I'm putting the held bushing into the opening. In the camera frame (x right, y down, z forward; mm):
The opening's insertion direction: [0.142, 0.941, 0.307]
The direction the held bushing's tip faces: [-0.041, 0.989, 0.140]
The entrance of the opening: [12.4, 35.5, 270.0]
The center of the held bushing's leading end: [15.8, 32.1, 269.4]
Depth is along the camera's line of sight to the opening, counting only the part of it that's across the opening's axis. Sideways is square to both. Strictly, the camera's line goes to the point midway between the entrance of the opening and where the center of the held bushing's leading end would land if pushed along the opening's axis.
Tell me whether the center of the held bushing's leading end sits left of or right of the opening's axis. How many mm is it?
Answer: 3.9 mm right
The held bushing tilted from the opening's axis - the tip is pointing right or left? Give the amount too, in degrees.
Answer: 10.5° left
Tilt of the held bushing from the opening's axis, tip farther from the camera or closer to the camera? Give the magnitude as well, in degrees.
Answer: 10.1° closer
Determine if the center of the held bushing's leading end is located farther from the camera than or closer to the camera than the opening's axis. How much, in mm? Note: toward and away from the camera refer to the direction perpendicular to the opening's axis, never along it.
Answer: 0.5 mm farther
